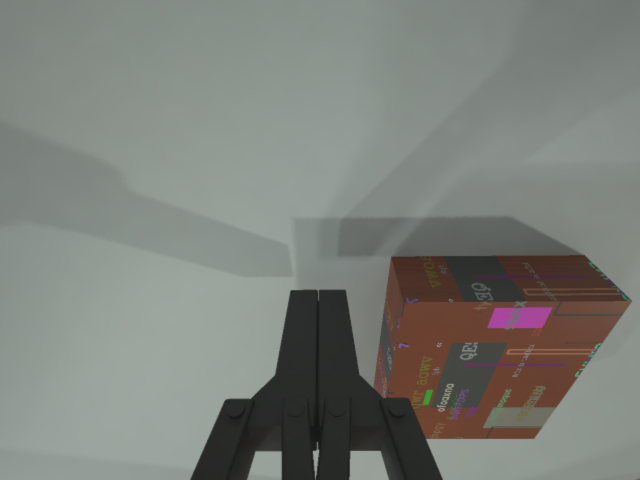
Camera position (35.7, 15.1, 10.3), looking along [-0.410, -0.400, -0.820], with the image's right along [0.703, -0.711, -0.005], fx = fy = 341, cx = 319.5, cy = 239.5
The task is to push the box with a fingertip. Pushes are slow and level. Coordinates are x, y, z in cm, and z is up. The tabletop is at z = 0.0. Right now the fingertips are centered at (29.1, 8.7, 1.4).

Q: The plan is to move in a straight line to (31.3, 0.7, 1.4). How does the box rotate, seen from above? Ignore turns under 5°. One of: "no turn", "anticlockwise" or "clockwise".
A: no turn
